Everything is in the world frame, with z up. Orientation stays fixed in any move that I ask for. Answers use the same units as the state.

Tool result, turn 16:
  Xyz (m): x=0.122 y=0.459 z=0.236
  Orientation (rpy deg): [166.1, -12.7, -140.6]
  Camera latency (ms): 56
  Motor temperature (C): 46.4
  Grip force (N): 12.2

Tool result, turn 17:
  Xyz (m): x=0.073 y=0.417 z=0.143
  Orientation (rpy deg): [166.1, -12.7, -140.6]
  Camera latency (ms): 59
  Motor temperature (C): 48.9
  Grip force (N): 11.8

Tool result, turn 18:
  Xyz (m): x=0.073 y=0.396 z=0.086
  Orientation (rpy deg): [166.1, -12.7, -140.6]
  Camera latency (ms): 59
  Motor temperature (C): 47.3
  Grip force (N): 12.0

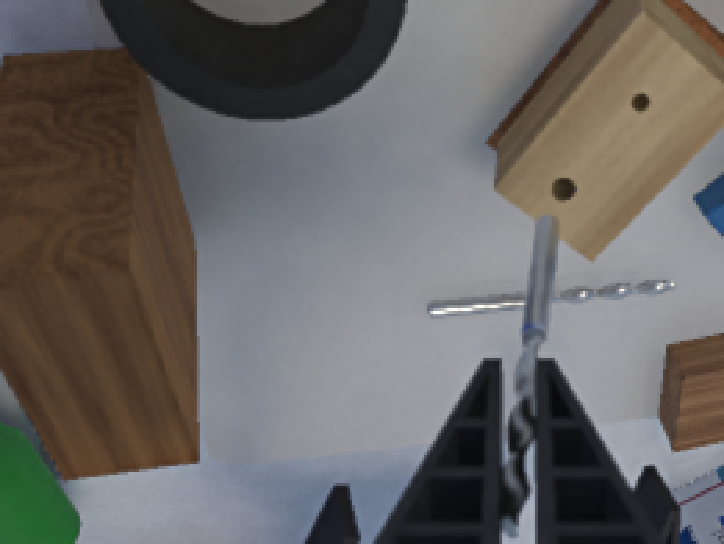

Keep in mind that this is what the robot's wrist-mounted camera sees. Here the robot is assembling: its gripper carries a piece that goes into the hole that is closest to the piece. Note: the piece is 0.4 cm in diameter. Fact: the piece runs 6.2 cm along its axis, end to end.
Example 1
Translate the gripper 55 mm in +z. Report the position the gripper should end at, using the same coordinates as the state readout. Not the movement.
x=0.073 y=0.396 z=0.141
